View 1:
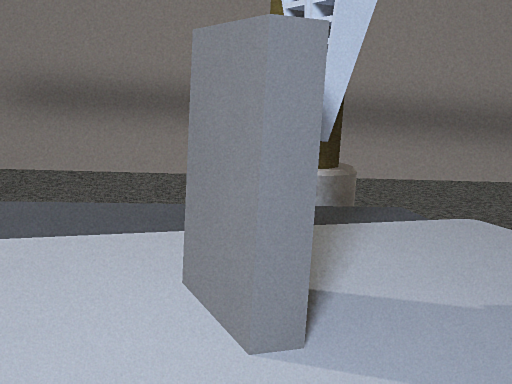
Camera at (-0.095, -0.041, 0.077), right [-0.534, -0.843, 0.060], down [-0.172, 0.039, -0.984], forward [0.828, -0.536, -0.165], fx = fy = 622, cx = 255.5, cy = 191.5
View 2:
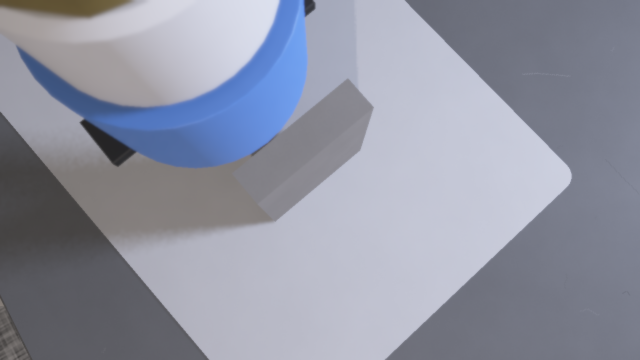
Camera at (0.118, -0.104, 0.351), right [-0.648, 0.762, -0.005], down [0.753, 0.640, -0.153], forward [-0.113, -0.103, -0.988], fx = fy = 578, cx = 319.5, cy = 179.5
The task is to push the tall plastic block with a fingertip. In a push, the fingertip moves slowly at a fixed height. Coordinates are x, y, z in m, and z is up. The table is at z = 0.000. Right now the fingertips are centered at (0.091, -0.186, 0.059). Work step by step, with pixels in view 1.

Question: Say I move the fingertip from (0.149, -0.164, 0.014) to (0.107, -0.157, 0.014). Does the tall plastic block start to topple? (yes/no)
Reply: Center of mass: (243, 173)
Path: (187, 226) to (220, 251)
The push is 0.014 m up, and the edge of the base is 0.034 m past the center of mass.
Tipping takes table friction over about 2.4, and most tables have less.
Answer: no
